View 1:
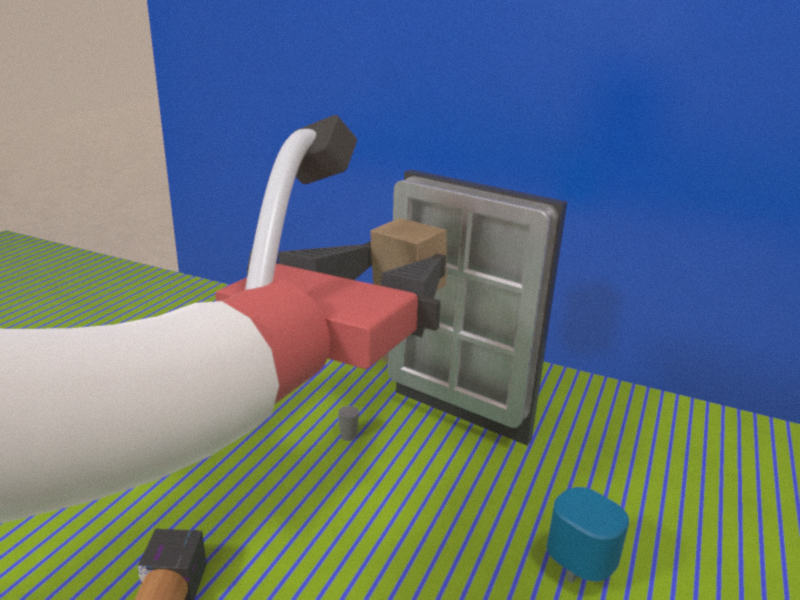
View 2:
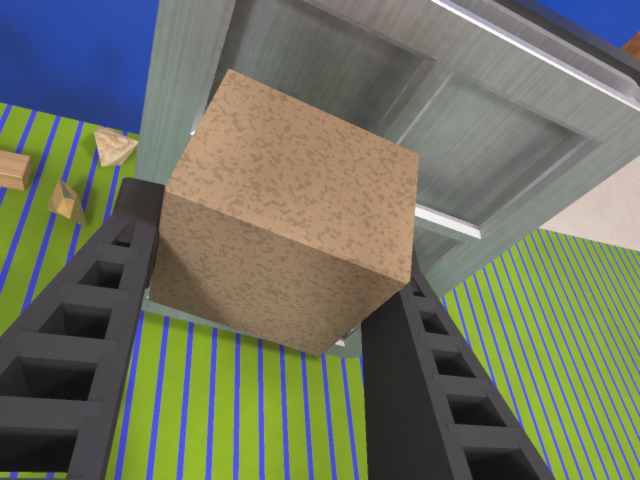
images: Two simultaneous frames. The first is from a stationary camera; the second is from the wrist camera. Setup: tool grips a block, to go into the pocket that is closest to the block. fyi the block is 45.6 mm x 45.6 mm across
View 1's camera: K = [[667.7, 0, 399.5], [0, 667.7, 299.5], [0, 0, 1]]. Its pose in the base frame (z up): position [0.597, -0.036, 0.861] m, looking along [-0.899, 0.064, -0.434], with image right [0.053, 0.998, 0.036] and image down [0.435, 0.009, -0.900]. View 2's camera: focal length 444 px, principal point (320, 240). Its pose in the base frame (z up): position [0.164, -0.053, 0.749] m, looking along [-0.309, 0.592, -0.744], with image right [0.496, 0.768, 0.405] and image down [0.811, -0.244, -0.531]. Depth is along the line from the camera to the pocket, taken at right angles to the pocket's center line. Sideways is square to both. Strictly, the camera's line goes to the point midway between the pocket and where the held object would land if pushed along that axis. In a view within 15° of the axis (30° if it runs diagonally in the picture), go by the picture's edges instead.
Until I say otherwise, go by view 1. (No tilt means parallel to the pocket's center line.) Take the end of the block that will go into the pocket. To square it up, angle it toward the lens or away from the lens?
Away from the lens
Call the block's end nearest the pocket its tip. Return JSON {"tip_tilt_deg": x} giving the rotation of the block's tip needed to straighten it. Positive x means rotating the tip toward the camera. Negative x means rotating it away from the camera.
{"tip_tilt_deg": -7}
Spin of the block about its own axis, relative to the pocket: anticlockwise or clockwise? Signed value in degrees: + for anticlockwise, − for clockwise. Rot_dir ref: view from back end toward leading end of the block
2
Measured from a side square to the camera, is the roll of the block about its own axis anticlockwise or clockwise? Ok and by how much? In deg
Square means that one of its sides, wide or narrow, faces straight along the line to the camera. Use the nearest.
34 degrees clockwise
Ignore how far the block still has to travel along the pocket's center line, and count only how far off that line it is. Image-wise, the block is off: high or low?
Low
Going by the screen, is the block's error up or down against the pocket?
The error is down on the screen.
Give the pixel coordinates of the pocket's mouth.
(433, 233)
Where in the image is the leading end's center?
(423, 251)
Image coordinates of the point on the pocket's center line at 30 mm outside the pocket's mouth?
(412, 243)
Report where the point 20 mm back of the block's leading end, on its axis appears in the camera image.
(407, 259)
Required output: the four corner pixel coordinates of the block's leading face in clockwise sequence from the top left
(400, 218), (446, 230), (446, 284), (402, 270)
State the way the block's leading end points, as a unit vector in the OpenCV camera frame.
[0.64, -0.36, 0.68]
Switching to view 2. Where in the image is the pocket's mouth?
(302, 101)
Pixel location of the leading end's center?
(295, 176)
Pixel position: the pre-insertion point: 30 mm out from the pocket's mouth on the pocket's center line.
(290, 180)
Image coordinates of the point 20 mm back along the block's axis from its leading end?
(277, 236)
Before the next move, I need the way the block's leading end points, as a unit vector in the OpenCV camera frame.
[0.18, -0.79, 0.59]
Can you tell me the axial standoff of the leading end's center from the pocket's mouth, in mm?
19
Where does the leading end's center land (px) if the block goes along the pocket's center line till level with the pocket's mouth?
(302, 128)
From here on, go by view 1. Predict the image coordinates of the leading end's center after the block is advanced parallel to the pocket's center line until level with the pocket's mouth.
(436, 244)
